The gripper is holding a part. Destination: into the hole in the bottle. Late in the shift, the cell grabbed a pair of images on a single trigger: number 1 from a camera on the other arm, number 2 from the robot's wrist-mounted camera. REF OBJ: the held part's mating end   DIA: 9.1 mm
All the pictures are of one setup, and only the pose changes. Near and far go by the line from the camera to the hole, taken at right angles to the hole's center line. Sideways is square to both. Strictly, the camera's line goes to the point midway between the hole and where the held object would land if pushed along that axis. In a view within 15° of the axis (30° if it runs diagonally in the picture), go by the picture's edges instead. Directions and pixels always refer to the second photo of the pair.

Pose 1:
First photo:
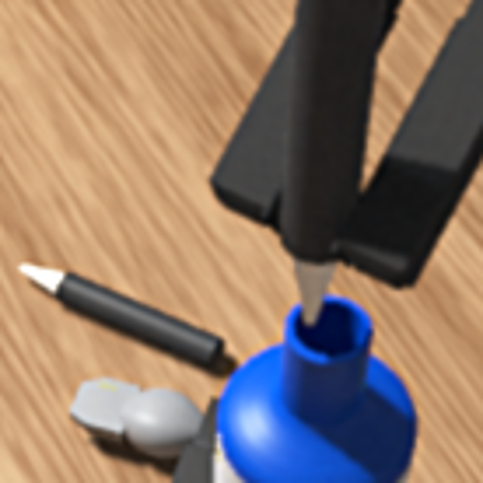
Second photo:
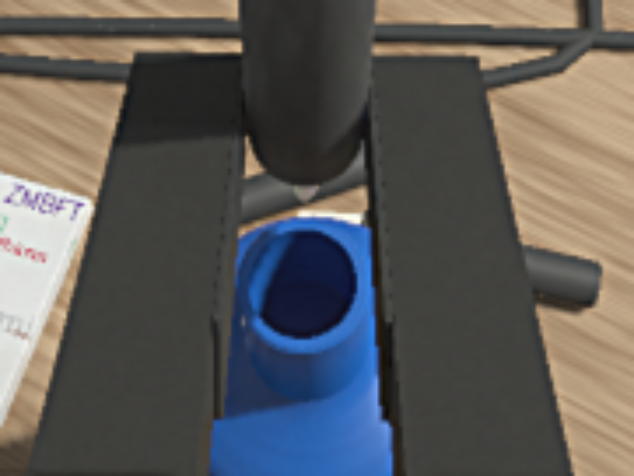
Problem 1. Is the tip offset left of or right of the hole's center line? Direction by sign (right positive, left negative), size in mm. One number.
+1
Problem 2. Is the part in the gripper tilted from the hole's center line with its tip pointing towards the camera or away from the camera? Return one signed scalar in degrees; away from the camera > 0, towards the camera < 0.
+4
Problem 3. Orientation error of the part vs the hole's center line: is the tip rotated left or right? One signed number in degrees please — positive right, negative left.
-2
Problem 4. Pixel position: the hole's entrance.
(302, 282)
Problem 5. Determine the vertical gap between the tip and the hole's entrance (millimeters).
9

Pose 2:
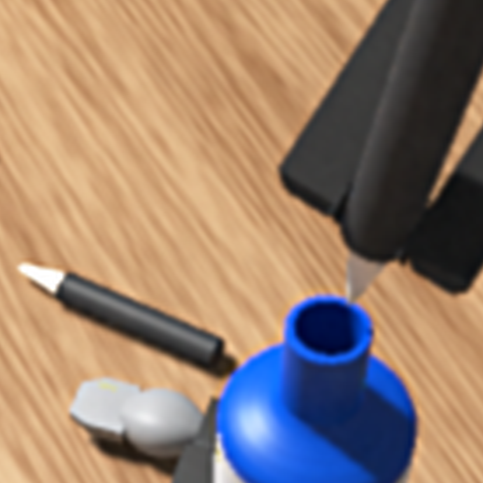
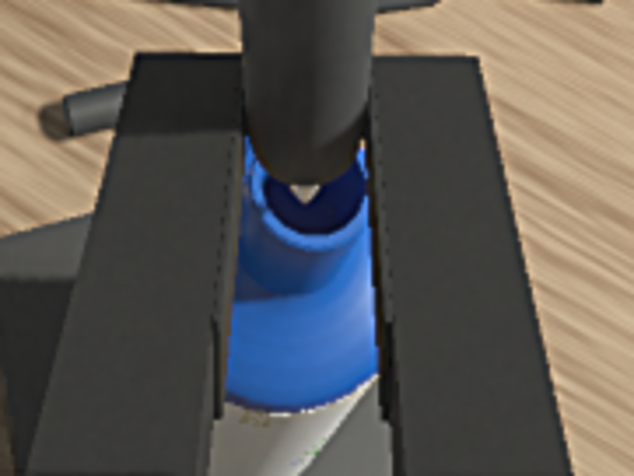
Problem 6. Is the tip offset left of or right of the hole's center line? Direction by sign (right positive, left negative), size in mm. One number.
-1
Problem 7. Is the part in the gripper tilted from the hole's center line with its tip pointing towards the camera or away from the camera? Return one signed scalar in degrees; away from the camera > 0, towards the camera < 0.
+3
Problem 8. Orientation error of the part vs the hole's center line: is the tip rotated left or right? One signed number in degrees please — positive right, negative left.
+8
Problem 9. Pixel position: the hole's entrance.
(313, 183)
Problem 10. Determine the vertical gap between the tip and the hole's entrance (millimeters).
6

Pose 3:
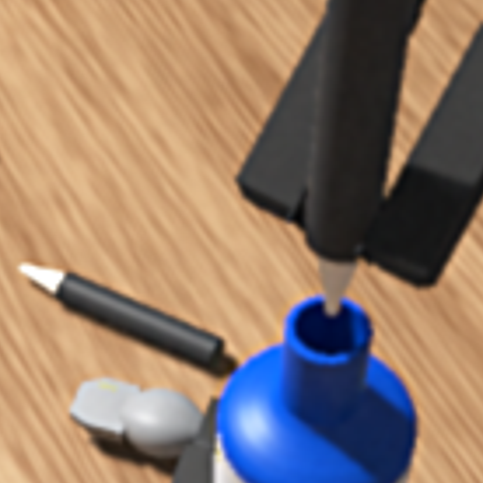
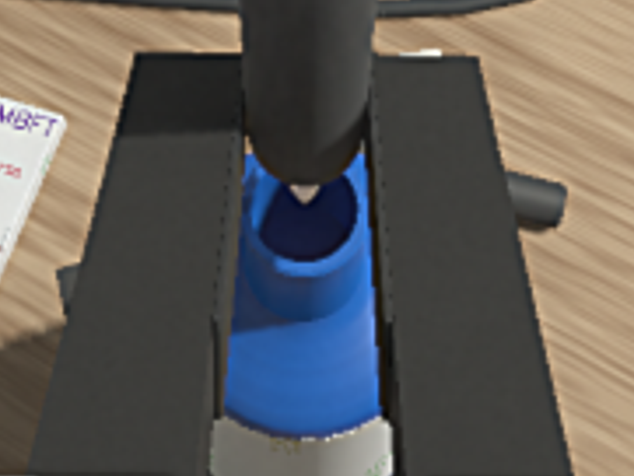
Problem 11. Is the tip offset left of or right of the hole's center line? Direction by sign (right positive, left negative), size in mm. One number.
0
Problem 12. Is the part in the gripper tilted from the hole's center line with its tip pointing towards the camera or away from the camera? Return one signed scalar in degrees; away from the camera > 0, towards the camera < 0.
0
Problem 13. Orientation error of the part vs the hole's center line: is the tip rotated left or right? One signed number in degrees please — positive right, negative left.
0
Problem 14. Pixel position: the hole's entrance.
(304, 207)
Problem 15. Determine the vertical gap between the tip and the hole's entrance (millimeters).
5

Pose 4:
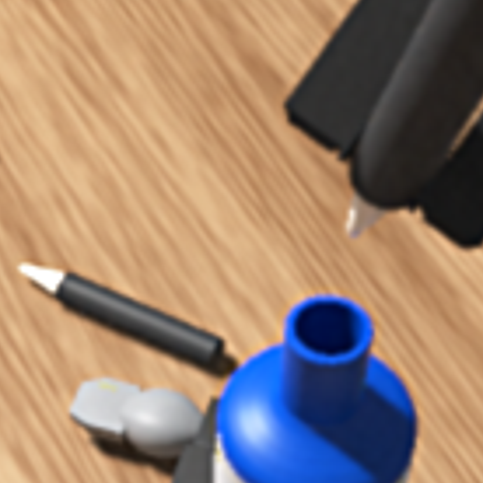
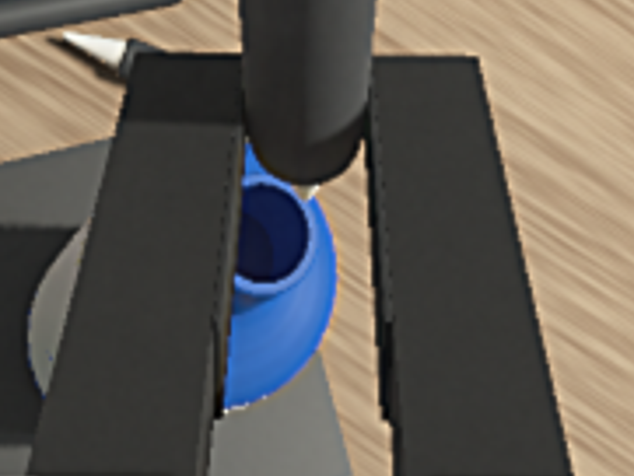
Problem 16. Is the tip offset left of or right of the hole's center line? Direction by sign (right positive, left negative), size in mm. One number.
-2
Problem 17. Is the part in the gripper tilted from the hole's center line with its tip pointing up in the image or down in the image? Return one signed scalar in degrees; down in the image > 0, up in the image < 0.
+8
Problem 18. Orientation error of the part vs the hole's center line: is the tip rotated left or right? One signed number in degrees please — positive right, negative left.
+16
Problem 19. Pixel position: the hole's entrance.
(263, 232)
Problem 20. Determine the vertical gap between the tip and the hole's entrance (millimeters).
26

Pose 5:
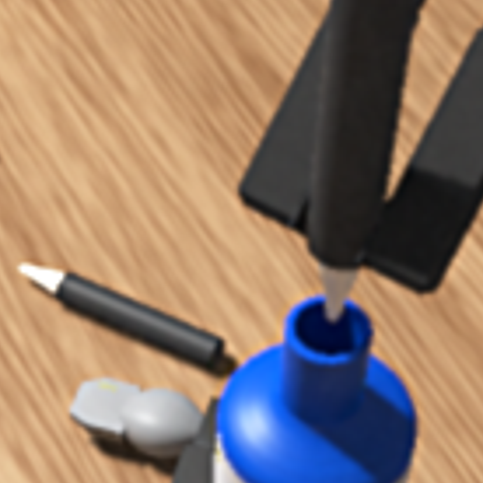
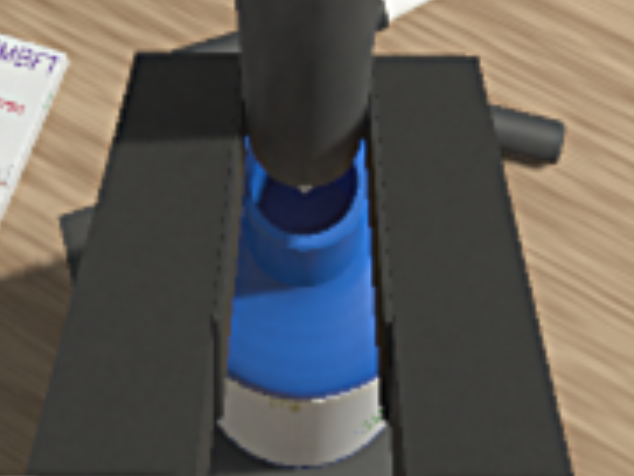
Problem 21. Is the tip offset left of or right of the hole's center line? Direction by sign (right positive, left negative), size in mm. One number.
0
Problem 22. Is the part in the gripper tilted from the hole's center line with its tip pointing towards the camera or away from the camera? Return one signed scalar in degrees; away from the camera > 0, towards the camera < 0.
0
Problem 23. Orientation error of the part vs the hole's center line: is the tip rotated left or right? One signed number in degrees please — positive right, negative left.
0
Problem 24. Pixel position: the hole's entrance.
(304, 180)
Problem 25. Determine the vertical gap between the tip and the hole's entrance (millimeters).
2

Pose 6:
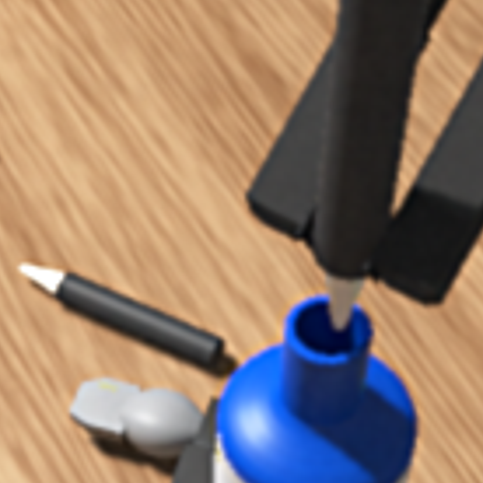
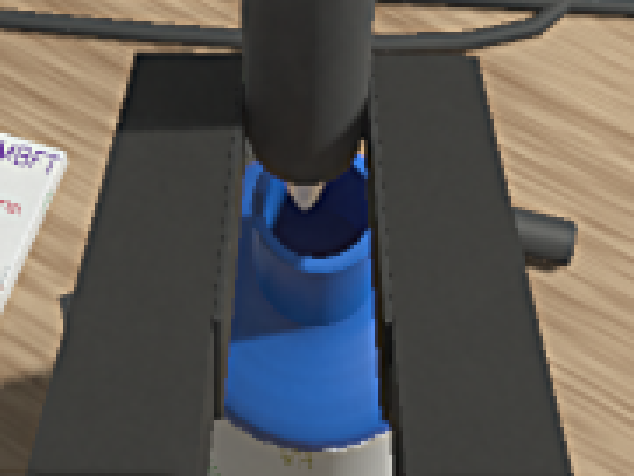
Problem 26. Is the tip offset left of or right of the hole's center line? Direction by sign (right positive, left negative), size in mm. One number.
-2
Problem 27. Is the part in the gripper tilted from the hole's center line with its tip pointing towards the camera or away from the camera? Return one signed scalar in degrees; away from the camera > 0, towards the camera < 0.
0
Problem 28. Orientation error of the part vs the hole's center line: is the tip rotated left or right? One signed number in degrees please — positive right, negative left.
0
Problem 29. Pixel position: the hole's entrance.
(318, 203)
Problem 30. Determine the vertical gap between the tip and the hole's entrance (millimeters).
2
